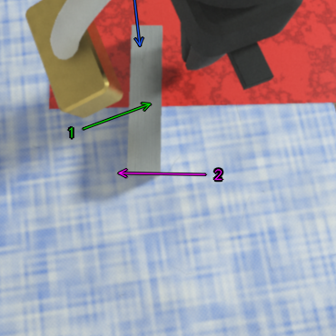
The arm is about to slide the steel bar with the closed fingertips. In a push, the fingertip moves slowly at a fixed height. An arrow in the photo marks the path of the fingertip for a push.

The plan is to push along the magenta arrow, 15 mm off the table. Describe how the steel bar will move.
It slides, and turns clockwise by about 30° (seen from above).
